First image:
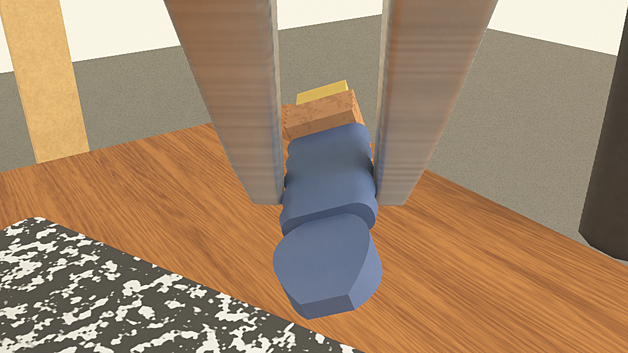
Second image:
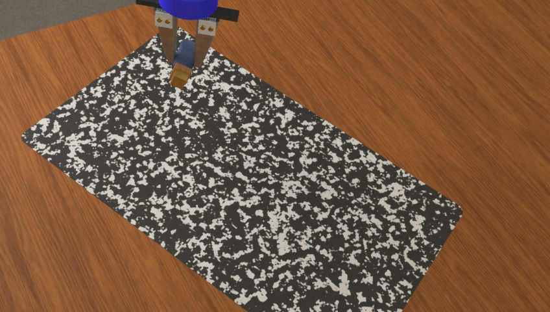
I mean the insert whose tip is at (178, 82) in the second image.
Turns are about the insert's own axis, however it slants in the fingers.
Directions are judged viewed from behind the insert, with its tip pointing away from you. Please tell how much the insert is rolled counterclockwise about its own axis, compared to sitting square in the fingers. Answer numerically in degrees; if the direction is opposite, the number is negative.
18
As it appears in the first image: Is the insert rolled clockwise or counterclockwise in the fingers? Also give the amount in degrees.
Counterclockwise, 18°
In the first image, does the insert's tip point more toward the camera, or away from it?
Away
